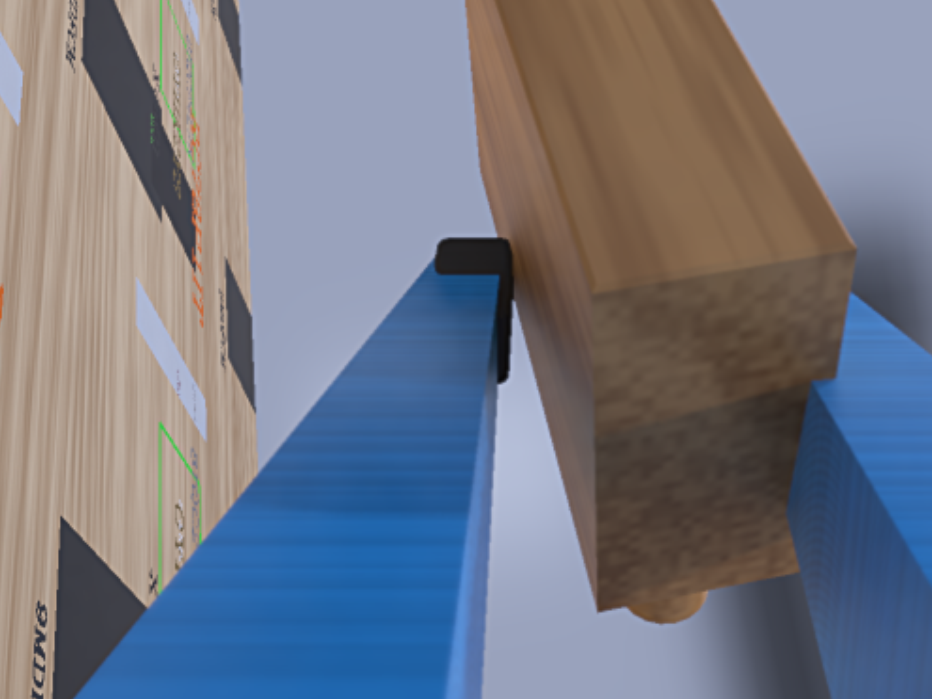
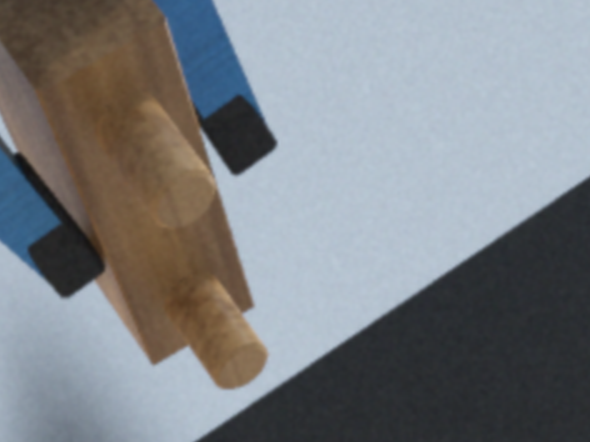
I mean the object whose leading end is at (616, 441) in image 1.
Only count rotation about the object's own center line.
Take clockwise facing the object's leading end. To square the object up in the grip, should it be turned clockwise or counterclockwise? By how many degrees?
Counterclockwise, 11°
